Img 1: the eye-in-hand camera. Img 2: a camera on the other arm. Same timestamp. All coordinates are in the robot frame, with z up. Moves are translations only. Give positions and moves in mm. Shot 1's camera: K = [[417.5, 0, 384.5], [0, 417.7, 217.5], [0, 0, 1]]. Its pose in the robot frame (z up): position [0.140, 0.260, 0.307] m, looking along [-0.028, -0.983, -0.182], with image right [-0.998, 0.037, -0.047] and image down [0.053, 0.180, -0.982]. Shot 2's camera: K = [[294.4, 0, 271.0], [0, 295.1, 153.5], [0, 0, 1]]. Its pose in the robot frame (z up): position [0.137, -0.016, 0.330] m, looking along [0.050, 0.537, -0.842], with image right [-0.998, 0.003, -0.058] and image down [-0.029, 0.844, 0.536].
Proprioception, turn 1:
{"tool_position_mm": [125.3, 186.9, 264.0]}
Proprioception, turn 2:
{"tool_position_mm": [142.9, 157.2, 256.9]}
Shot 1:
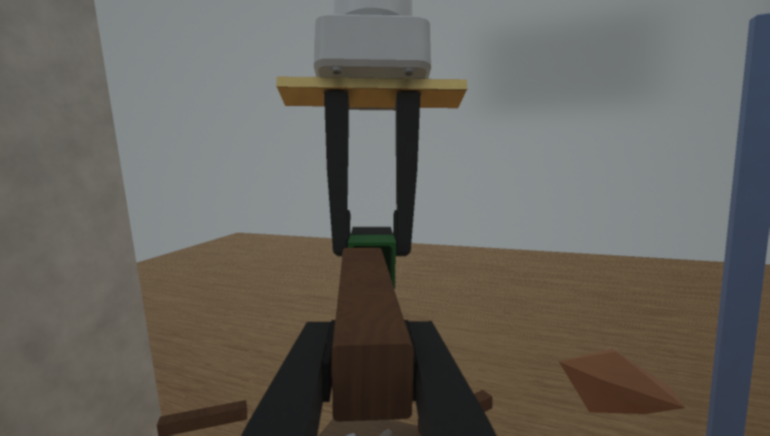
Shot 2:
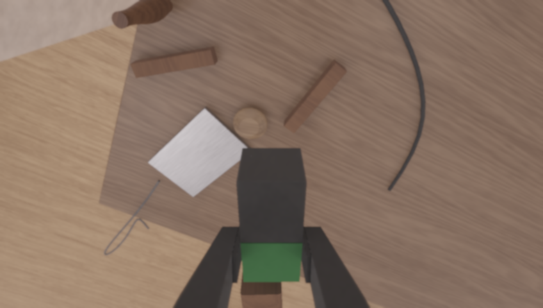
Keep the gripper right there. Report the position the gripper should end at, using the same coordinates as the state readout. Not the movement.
[142.9, 157.2, 256.9]
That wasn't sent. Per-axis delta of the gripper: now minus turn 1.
[17.6, -29.7, -7.1]
